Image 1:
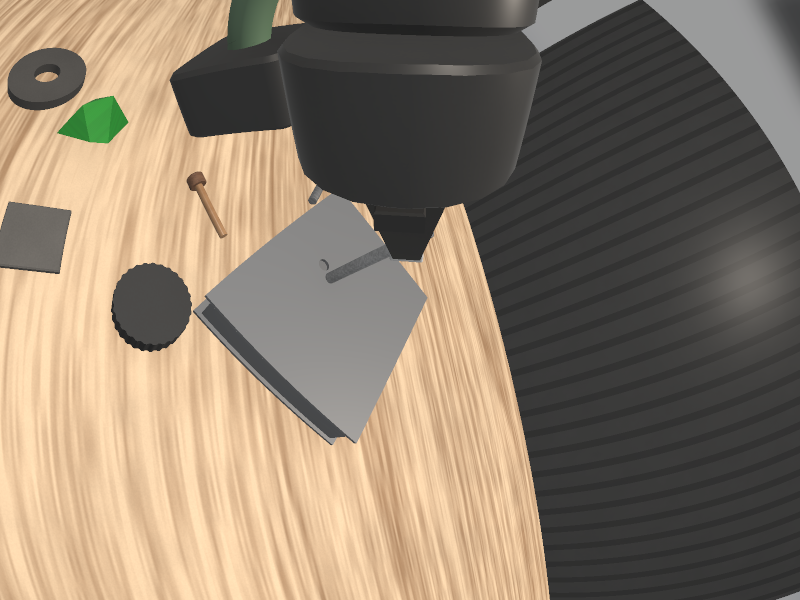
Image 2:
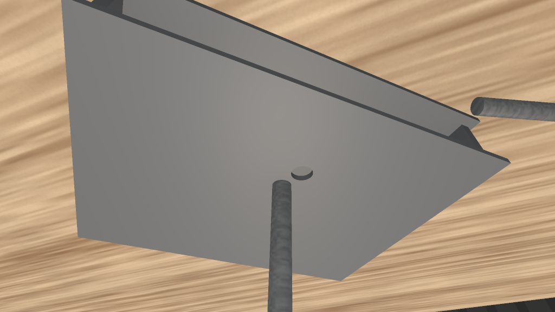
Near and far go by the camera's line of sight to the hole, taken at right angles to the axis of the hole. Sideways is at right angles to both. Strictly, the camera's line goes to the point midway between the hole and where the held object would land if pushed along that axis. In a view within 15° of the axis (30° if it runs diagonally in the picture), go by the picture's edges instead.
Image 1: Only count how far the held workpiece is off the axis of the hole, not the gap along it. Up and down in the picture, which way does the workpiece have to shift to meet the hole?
Up
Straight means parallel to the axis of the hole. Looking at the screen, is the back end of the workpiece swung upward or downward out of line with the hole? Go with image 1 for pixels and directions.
downward
